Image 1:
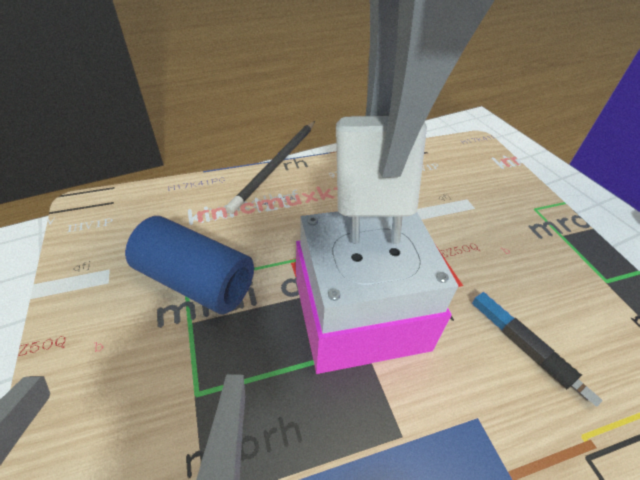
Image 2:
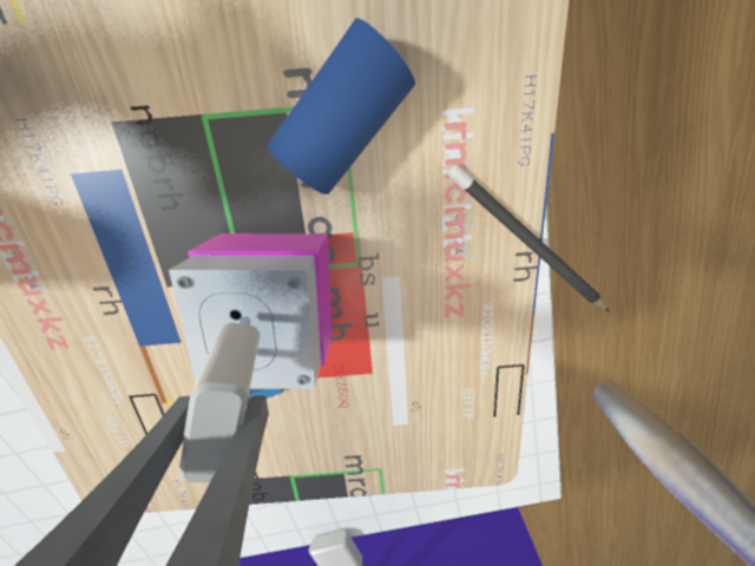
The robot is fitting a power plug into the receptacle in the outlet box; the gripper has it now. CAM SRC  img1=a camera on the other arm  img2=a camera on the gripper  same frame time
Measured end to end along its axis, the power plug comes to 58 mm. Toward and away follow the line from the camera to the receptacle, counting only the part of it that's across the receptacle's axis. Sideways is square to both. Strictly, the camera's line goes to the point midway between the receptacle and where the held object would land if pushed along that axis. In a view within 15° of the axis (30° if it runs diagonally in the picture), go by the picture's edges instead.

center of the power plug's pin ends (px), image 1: (375, 242)
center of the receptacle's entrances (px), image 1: (376, 254)
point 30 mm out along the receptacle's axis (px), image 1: (385, 208)
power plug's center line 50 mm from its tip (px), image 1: (380, 140)
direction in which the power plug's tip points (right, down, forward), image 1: [0.04, 0.81, 0.58]
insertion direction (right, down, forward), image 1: [-0.04, 0.68, 0.73]
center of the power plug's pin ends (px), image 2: (241, 339)
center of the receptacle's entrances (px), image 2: (238, 333)
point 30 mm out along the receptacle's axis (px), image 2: (208, 374)
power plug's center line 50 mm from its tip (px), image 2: (217, 419)
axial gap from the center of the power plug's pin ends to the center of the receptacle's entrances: 5.5 mm
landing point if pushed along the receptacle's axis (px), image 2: (246, 333)
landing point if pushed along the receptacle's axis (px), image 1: (373, 249)

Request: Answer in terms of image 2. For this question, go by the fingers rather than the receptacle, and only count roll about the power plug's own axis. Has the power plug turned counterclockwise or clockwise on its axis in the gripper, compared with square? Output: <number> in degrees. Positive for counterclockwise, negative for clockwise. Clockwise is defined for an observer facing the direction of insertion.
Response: -16.1

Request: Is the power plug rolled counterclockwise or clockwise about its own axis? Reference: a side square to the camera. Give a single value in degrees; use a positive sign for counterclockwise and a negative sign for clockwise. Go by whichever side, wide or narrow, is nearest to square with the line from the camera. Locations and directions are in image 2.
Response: +4.8

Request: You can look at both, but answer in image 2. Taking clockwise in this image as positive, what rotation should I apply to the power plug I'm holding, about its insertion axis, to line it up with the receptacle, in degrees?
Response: -16.3°

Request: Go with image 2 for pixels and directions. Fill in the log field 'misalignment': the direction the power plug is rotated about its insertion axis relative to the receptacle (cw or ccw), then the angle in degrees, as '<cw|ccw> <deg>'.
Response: cw 16.3

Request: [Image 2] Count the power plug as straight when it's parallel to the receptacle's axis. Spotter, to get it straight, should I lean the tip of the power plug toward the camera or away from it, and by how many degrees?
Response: Toward the camera, 9.1°

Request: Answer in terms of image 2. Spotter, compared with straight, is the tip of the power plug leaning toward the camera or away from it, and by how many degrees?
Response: Away from the camera, 9.1°

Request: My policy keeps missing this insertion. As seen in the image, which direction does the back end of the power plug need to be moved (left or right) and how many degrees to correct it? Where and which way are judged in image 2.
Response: Left, 8.5 degrees

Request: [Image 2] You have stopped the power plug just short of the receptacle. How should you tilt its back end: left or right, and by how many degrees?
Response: Left, 8.5°

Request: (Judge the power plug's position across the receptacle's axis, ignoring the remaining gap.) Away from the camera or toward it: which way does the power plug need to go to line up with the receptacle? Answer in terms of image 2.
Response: away

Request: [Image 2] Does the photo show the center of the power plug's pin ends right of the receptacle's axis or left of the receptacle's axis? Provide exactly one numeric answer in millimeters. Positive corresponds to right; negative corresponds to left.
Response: +2.6

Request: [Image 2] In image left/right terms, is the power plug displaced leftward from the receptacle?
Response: No

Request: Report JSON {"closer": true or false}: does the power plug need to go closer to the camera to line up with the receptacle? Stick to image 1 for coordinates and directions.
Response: {"closer": true}

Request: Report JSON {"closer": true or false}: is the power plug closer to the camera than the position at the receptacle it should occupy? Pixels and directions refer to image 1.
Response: {"closer": false}
